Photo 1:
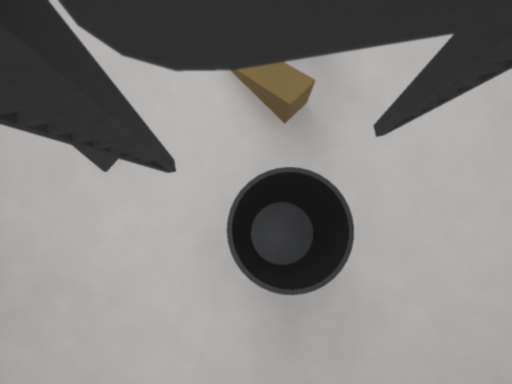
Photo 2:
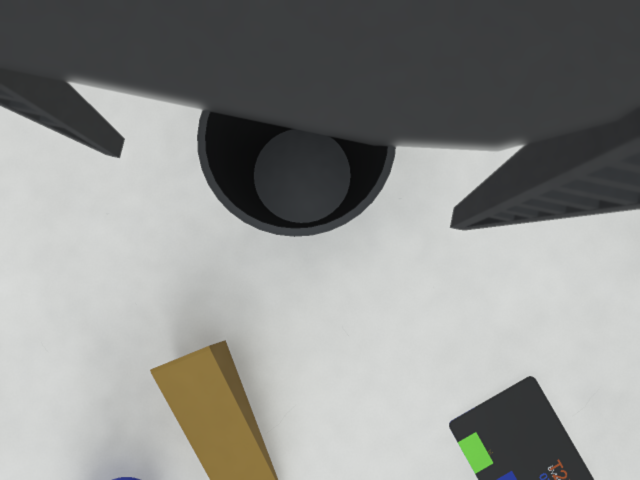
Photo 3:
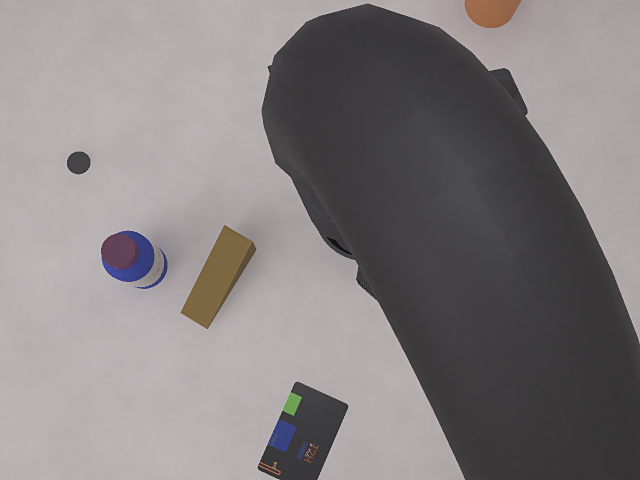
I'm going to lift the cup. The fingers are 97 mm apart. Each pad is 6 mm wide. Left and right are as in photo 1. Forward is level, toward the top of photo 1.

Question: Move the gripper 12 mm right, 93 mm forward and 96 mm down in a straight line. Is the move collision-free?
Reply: Yes.
